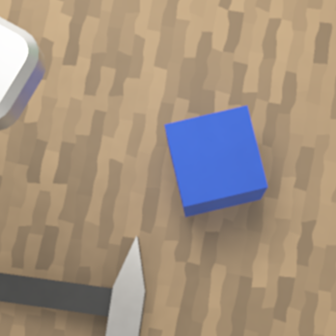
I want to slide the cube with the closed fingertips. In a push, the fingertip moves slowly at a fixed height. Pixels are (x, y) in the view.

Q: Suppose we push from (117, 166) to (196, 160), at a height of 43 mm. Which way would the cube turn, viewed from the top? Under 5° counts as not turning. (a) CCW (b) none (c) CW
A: b

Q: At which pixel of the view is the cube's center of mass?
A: (214, 163)
